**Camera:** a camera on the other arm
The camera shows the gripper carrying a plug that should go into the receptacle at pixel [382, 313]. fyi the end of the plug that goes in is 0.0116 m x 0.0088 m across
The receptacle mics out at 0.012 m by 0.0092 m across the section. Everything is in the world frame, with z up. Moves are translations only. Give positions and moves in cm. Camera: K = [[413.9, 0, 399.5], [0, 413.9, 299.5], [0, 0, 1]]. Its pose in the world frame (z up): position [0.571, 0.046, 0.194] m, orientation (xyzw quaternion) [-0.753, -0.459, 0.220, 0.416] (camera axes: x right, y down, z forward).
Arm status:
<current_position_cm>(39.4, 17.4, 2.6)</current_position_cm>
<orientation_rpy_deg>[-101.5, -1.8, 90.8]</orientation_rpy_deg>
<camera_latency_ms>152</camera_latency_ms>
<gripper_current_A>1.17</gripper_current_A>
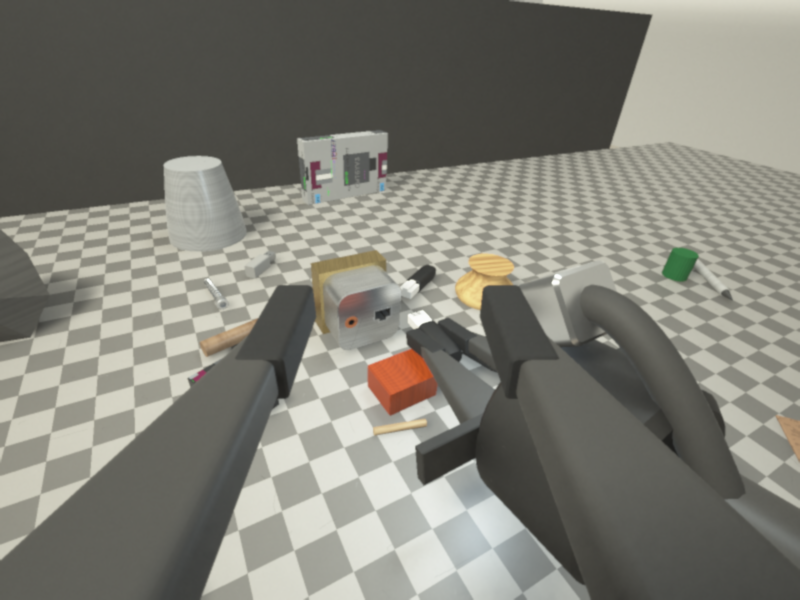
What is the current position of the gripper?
(39.4, 17.4, 2.6)
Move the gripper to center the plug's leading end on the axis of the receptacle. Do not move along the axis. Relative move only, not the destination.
(0.0, -1.9, 0.1)
